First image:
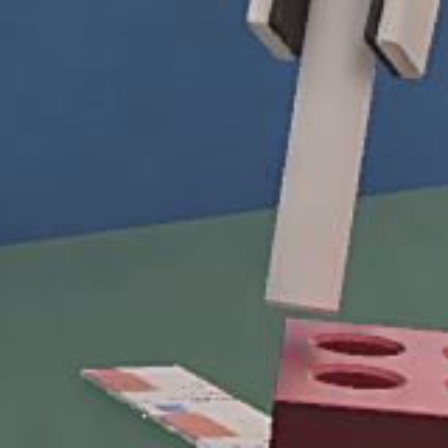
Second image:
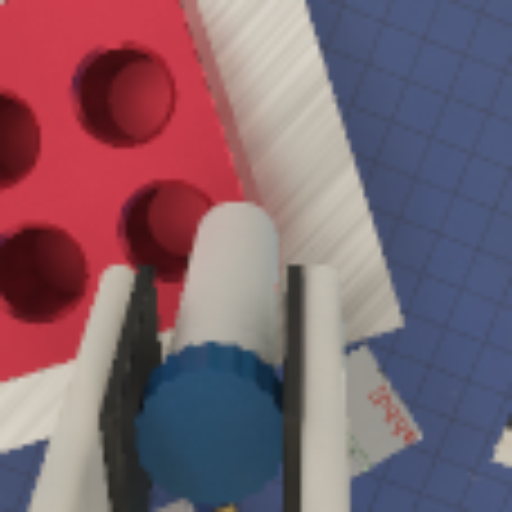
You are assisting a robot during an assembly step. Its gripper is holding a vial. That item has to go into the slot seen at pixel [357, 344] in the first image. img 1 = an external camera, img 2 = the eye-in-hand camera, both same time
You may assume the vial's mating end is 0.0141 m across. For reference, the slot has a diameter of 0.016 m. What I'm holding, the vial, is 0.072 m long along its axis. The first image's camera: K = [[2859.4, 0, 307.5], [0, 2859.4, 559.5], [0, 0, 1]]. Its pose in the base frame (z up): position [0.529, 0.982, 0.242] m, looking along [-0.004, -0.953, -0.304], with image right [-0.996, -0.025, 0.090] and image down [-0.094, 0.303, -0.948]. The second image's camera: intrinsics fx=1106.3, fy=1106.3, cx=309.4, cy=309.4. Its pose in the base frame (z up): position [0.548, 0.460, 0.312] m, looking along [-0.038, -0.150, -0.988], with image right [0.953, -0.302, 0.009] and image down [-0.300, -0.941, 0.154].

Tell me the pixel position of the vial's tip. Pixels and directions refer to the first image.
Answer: (300, 310)
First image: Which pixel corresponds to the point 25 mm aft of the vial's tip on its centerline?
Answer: (320, 179)
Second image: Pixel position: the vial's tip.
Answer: (237, 238)
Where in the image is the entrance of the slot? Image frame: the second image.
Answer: (169, 231)
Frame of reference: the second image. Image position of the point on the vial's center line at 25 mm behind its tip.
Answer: (230, 290)
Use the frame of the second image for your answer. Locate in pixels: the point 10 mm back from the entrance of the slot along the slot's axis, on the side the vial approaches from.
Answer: (162, 235)
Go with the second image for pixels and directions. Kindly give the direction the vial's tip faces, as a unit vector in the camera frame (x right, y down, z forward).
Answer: [-0.02, -0.38, 0.93]
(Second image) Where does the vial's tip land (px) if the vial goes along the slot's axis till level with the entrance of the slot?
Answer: (239, 236)
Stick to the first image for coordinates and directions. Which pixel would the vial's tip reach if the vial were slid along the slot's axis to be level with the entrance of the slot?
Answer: (298, 333)
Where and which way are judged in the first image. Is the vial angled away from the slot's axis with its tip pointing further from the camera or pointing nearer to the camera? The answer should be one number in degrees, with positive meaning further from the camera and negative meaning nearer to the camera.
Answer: -13
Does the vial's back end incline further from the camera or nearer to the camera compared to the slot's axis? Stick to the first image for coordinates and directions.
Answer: Further
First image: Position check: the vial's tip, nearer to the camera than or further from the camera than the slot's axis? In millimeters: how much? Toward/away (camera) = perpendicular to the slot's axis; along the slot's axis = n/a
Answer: 4.6 mm further
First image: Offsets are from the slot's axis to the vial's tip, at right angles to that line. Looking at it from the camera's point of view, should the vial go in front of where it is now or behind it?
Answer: front
